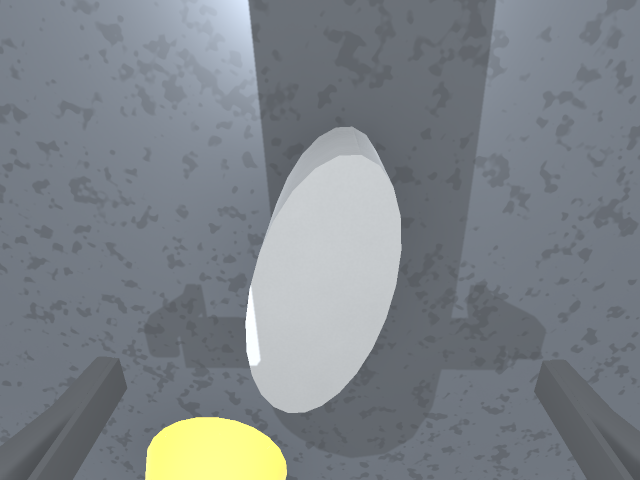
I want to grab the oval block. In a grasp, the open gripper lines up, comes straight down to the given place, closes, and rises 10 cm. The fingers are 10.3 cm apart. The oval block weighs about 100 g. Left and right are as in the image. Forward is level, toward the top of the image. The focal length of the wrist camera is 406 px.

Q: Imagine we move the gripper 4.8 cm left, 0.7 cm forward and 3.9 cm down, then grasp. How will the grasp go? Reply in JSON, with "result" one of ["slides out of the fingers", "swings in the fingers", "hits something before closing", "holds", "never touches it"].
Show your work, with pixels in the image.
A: Open fingertips: [31, 269] and [339, 269]
Their height above the table: 2.1 cm
Way in: a finger hits the oval block at [342, 315].
Answer: {"result": "hits something before closing"}
